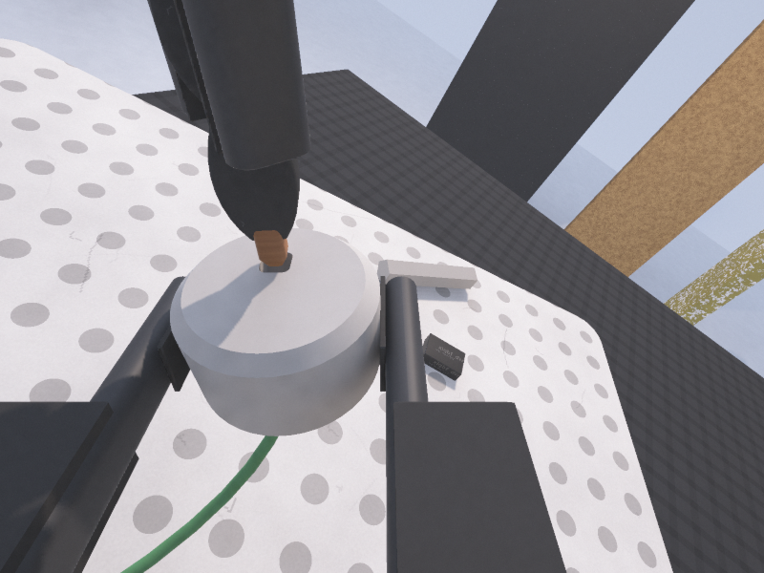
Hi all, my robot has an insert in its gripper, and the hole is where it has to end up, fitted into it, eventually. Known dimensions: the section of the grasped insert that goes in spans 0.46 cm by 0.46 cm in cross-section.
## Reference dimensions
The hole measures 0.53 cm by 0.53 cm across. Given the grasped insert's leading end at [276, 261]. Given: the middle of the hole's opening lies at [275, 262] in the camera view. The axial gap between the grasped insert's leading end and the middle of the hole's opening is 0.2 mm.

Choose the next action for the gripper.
Roll the insert 4° clockwise, as seen from its tail end. Then guide it straight in.
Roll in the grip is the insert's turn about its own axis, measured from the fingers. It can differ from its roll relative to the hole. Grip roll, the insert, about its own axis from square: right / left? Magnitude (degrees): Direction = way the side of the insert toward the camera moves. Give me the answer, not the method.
left, 30°
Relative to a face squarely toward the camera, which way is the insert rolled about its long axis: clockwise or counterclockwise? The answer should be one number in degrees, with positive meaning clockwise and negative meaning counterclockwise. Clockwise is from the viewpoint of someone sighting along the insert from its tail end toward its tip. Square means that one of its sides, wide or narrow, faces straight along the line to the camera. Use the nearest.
14
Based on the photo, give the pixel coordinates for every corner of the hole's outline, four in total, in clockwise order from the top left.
[263, 252], [293, 252], [288, 272], [257, 272]
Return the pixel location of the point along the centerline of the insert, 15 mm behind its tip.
[259, 185]
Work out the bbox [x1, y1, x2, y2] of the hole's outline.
[257, 252, 293, 272]
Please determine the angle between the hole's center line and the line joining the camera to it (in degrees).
51°
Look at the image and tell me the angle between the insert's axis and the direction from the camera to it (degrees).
51°
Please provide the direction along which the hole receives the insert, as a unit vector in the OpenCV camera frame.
[0.00, 0.73, 0.69]
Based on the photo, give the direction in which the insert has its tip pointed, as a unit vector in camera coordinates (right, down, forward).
[0.00, 0.73, 0.69]
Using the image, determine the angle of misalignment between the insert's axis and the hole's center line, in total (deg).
0°
